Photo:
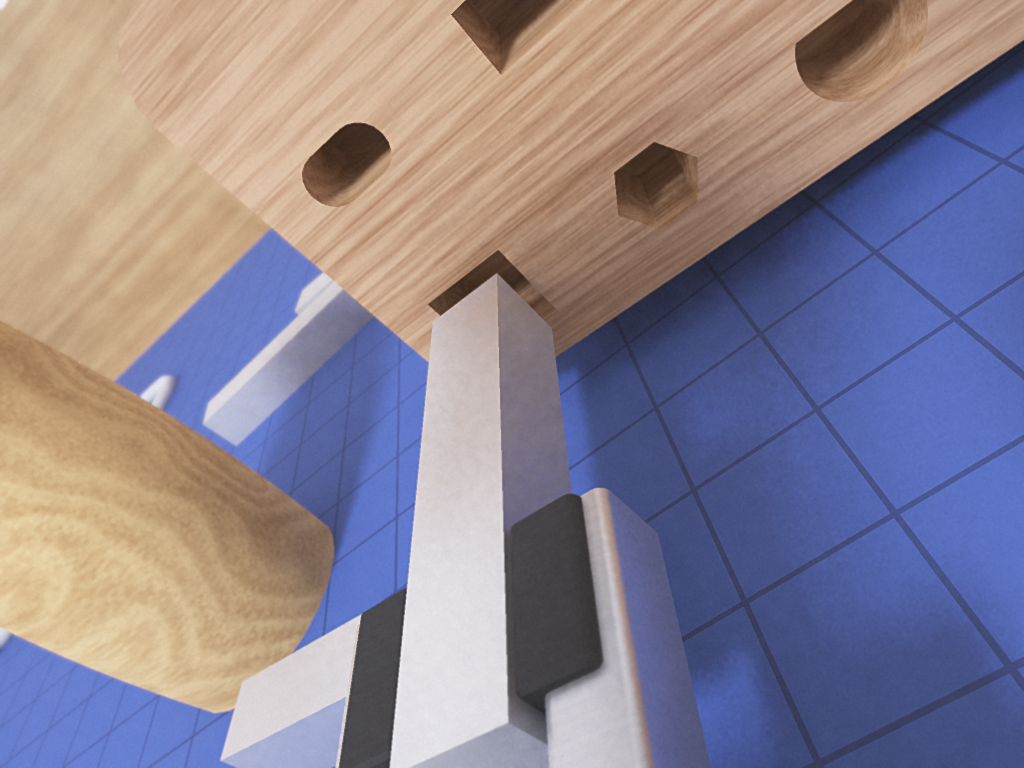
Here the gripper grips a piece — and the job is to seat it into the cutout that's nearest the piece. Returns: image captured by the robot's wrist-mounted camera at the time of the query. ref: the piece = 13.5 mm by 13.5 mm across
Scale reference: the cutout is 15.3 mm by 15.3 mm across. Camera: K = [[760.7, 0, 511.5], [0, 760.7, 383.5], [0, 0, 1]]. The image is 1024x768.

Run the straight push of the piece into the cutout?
Yes. It's lined up and straight, so push it straight in.
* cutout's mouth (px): (493, 308)
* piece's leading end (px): (492, 325)
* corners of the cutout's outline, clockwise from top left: (427, 304), (498, 249), (558, 311), (489, 360)
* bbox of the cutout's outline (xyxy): [427, 249, 558, 360]
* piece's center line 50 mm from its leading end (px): (496, 583)
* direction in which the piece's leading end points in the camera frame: [-0.03, -0.62, 0.78]
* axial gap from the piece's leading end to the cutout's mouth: 4.6 mm
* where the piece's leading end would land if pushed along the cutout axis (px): (492, 309)
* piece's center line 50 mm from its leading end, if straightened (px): (496, 583)
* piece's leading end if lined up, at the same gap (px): (493, 323)
